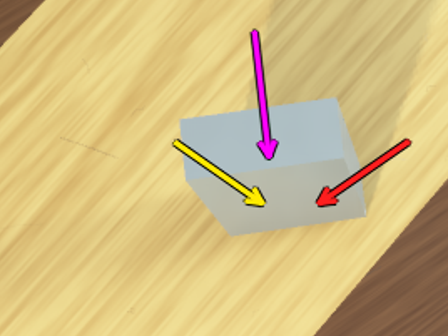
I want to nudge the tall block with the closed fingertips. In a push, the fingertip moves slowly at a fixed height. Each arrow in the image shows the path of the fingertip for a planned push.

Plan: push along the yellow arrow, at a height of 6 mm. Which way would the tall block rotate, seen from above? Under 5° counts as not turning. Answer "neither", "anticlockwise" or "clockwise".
anticlockwise

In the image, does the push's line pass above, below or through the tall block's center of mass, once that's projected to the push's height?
Below it

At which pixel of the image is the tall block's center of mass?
(279, 171)

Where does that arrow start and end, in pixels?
From (176, 143) to (261, 202)
